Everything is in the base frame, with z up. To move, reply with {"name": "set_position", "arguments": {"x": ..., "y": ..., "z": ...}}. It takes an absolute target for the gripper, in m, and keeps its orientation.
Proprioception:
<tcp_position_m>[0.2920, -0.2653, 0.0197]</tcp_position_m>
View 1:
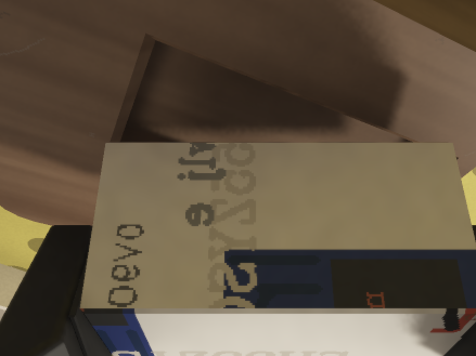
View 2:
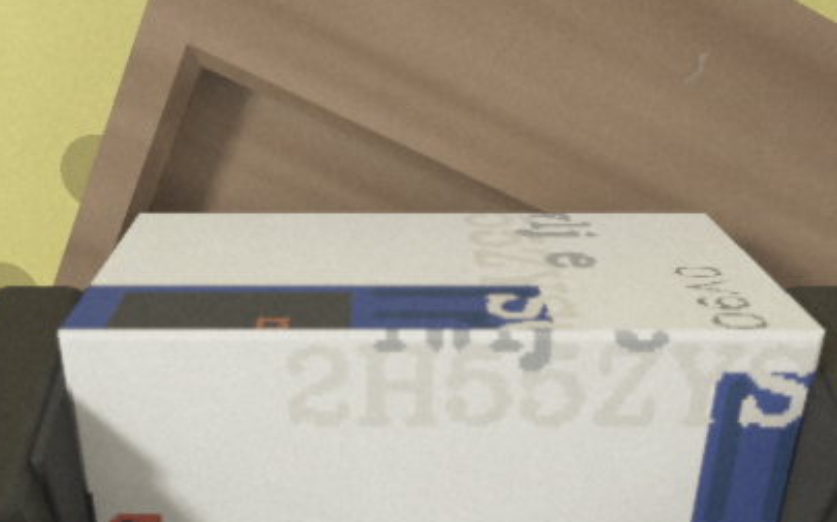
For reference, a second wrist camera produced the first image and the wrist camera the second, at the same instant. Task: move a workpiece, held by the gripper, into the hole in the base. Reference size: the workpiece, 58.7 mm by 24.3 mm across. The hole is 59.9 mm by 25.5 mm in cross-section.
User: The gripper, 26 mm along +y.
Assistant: {"name": "set_position", "arguments": {"x": 0.2920, "y": -0.2393, "z": 0.0197}}
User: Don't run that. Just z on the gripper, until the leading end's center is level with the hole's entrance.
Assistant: {"name": "set_position", "arguments": {"x": 0.2920, "y": -0.2653, "z": 0.0117}}
